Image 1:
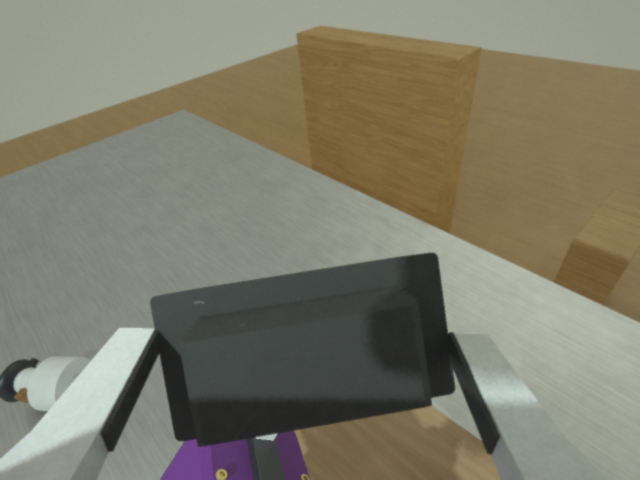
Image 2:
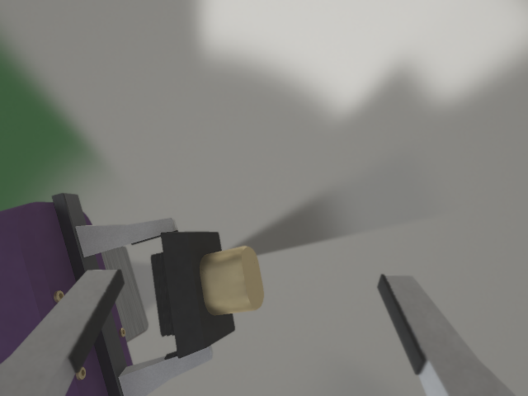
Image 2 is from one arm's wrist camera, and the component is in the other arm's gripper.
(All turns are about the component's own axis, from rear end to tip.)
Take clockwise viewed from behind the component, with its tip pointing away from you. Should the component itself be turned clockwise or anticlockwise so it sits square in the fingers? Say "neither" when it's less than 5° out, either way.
clockwise
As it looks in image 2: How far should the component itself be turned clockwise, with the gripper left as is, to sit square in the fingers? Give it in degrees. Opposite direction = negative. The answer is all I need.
-10
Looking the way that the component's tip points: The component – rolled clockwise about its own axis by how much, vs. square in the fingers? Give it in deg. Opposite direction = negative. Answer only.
-10
